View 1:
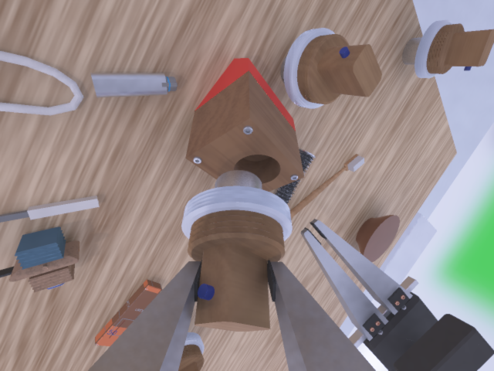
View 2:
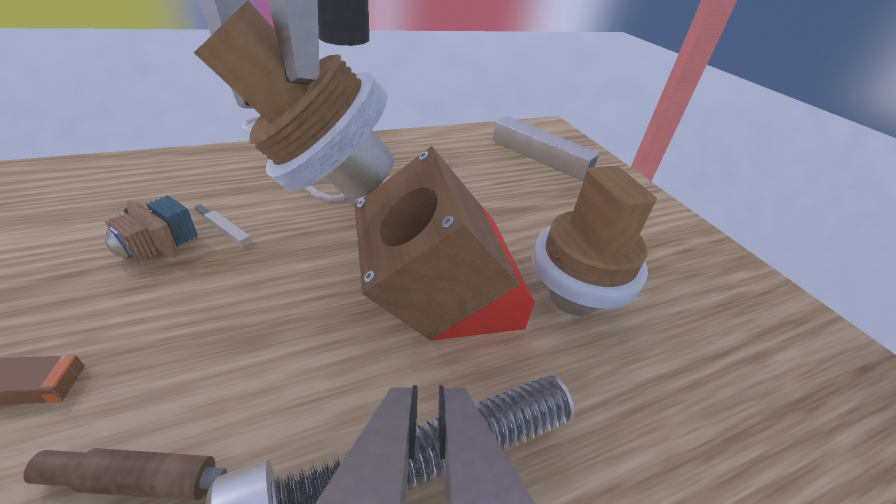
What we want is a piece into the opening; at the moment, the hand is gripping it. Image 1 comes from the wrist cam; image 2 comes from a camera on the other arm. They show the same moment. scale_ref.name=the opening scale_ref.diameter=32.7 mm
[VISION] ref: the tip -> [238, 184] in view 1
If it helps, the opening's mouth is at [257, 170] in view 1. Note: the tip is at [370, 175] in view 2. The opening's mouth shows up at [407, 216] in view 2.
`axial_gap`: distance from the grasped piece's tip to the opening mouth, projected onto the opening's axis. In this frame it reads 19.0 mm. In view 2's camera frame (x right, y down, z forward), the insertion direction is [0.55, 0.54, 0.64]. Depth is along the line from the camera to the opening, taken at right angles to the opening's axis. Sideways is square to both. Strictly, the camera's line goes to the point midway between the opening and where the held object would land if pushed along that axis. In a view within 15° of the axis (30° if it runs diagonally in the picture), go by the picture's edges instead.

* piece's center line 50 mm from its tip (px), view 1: [236, 266]
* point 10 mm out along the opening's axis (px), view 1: [257, 182]
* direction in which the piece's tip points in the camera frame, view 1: [0.00, -0.79, 0.61]
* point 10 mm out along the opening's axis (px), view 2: [393, 202]
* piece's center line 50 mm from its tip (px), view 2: [282, 85]
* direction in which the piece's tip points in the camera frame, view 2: [0.55, 0.57, 0.61]
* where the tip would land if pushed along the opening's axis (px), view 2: [397, 201]
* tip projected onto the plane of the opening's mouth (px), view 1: [239, 161]

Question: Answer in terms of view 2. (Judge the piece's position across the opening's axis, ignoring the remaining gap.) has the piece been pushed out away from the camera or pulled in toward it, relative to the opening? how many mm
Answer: pushed out away from the camera, 15.8 mm

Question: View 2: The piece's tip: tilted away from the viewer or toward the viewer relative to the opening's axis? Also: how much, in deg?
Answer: toward, 2°

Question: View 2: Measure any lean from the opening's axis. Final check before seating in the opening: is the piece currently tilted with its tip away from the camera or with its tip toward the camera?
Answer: It is tilted with its tip 2° toward the camera.

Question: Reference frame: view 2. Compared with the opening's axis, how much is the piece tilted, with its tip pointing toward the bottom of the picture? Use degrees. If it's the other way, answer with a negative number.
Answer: +1

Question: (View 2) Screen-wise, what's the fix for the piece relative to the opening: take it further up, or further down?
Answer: Take it further down on the screen.

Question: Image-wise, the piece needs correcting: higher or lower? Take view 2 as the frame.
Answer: Lower

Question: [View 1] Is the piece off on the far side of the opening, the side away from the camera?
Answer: No
